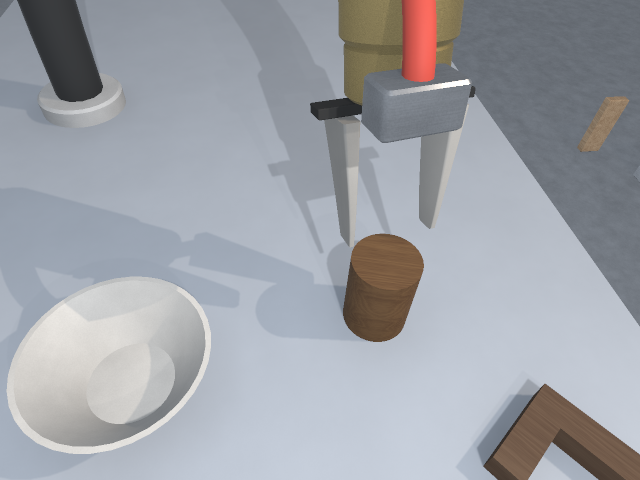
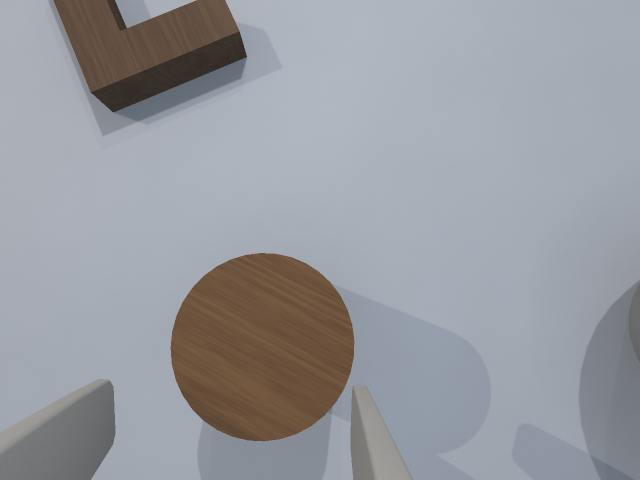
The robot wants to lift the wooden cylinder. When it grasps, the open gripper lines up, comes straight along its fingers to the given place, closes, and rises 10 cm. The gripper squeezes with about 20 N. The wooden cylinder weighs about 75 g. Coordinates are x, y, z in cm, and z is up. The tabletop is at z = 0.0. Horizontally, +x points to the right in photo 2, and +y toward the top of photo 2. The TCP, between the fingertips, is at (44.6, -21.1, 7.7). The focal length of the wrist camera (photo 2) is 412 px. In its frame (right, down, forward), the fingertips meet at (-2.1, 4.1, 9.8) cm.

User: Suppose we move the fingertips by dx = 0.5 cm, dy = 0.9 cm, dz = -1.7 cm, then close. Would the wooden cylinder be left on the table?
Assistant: No.

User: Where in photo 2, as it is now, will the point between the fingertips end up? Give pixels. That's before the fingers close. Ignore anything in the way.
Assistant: (264, 363)

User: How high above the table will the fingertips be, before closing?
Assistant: 6.0 cm

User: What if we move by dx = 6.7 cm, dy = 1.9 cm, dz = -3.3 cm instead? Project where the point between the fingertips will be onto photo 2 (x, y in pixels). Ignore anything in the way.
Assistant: (462, 322)

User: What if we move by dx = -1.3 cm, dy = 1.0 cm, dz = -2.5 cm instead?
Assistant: (206, 355)
